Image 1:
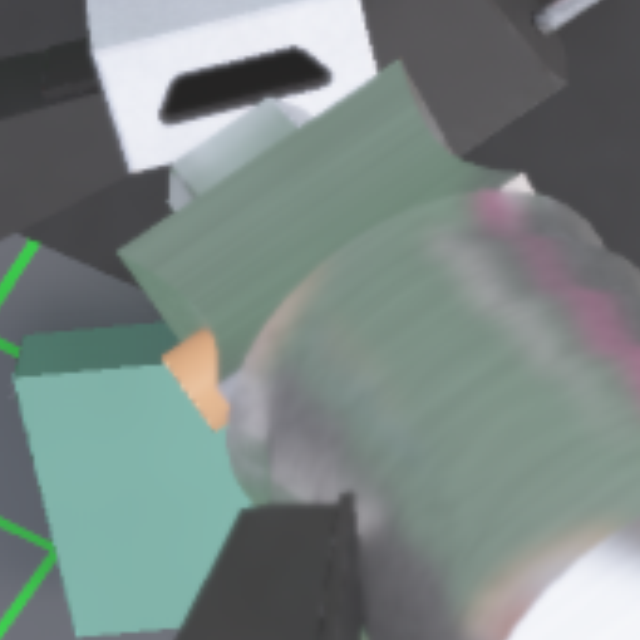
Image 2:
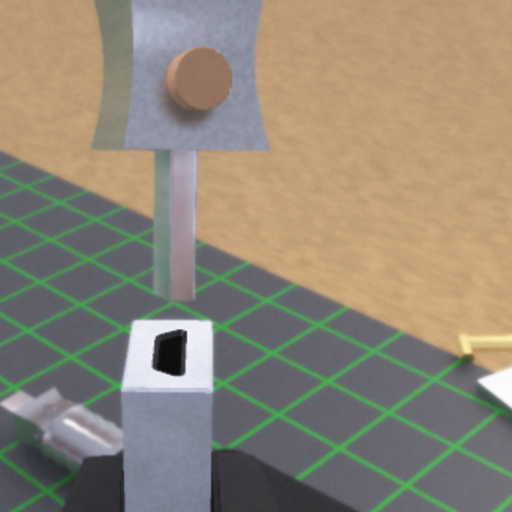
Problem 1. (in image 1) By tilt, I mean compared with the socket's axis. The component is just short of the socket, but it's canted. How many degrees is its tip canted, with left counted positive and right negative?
+14.8°

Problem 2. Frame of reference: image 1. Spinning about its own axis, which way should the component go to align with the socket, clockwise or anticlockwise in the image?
It should go clockwise.

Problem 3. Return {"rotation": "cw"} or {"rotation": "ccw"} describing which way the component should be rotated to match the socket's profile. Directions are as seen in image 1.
{"rotation": "cw"}

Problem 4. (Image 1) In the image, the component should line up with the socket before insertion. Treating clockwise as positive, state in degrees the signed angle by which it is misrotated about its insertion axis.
-14.9°

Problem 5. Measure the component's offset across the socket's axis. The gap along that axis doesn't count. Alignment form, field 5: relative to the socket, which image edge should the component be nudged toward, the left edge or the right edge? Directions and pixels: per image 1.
Right edge
